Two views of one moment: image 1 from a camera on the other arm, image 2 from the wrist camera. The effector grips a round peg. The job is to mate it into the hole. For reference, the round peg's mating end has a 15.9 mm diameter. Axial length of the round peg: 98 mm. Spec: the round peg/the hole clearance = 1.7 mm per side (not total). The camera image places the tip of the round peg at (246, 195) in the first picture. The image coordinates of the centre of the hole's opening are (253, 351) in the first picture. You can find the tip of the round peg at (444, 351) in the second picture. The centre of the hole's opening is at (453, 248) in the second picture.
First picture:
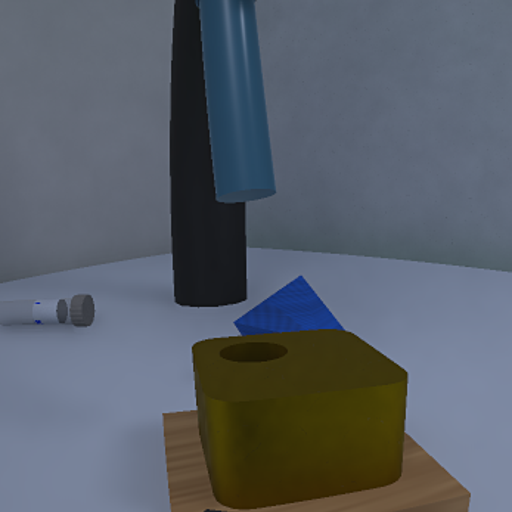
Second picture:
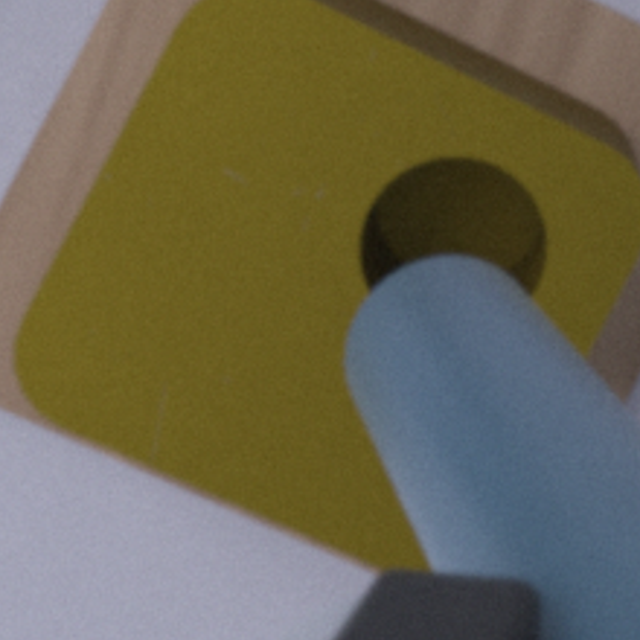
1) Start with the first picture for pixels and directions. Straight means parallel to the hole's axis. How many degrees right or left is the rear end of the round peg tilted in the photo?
6° left.

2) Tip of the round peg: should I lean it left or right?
Left.

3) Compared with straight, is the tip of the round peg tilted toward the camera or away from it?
The tip is tilted 11° toward the camera.

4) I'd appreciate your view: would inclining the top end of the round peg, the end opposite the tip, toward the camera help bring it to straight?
Yes

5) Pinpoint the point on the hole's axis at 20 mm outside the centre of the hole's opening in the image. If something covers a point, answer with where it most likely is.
(251, 280)

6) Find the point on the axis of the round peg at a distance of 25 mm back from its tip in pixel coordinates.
(236, 108)

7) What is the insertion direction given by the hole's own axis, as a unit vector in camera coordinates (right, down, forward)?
[-0.01, 0.95, 0.30]

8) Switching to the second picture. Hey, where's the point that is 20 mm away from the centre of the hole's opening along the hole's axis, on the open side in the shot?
(446, 293)

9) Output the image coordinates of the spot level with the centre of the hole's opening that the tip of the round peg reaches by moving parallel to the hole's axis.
(461, 243)

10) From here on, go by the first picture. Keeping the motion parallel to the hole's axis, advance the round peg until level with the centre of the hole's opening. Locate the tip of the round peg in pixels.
(250, 351)

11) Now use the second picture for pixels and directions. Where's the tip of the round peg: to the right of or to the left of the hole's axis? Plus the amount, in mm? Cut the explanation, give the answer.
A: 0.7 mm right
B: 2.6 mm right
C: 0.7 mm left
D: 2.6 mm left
A
